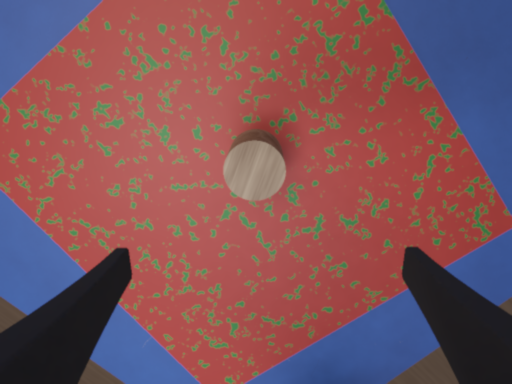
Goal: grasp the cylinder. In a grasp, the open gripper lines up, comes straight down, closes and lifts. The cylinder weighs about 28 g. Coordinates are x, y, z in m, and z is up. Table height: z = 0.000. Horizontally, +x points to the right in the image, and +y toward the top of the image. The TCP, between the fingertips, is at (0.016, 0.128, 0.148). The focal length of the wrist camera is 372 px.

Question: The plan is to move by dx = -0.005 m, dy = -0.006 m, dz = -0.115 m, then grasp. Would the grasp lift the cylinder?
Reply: Yes

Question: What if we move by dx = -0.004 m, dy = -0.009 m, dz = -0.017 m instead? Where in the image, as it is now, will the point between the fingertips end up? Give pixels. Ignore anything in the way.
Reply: (255, 259)

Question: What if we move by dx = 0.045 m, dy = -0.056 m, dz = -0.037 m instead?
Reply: (356, 326)

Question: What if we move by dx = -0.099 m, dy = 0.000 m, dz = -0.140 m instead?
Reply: (125, 159)

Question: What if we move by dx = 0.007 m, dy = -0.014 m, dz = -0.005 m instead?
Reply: (284, 288)

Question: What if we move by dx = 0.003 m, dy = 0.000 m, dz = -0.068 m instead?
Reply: (271, 195)

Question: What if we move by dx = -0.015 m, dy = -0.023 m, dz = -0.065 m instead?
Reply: (236, 237)

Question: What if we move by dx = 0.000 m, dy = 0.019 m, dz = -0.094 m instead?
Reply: (265, 148)

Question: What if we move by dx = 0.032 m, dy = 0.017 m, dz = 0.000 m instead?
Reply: (363, 218)
